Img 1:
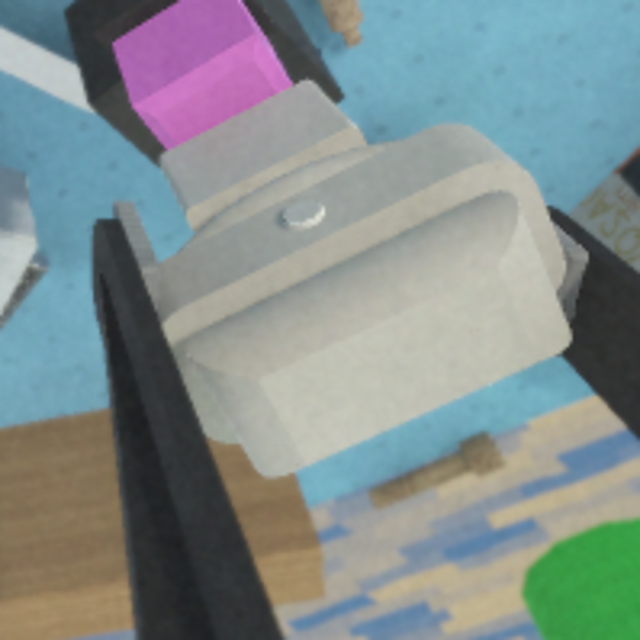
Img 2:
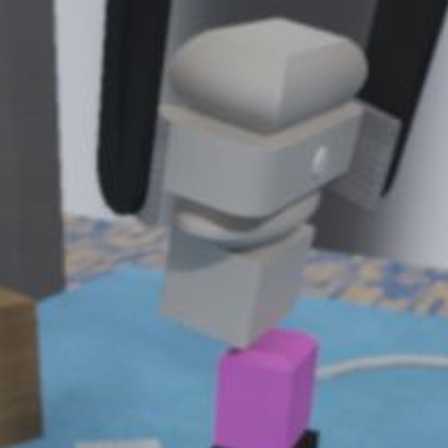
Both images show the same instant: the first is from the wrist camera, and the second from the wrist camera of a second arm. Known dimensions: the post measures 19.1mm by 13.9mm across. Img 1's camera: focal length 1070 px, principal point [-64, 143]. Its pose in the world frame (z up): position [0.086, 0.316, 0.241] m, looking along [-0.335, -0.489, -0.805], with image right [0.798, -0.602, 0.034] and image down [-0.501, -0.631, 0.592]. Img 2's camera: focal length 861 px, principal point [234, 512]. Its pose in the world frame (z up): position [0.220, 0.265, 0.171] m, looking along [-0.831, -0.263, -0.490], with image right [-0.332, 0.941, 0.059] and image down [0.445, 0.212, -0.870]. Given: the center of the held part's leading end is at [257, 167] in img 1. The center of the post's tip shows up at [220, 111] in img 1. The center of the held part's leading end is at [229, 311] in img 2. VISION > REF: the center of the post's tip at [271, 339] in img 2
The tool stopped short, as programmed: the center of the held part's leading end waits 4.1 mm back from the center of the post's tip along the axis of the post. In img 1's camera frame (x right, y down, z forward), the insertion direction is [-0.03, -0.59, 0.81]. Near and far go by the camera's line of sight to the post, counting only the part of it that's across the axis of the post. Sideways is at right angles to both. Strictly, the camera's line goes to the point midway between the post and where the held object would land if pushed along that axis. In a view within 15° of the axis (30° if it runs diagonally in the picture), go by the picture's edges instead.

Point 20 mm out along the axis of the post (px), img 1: [260, 204]
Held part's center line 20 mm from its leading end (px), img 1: [307, 238]
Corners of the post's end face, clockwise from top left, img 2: [232, 346], [258, 324], [307, 332], [285, 356]
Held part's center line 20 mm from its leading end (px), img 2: [249, 206]
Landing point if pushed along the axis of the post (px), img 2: [228, 332]
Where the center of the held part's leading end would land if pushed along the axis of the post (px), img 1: [249, 150]
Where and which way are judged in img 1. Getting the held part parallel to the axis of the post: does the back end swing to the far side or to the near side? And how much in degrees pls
11° to the far side
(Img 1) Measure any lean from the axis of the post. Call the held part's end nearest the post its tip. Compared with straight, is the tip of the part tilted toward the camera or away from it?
The tip is tilted 11° away from the camera.
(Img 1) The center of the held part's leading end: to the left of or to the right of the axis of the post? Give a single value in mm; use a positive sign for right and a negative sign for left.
1.5
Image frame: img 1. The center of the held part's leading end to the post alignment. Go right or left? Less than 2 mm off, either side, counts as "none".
none
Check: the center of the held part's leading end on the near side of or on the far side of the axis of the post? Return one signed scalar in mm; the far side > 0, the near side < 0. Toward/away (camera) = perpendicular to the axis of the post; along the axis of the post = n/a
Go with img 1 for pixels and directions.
8.4
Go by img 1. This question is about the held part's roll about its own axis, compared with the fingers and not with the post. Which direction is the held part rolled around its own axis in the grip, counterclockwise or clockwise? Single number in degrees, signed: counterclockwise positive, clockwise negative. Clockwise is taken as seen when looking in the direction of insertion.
29
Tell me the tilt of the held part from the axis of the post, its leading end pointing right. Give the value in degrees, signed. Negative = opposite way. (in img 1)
-5
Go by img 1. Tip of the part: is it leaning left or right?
Left.
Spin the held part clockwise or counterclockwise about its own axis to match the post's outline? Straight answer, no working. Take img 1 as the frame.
Counterclockwise
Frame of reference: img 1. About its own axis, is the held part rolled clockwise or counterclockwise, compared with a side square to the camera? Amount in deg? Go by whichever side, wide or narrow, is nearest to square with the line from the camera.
6° clockwise
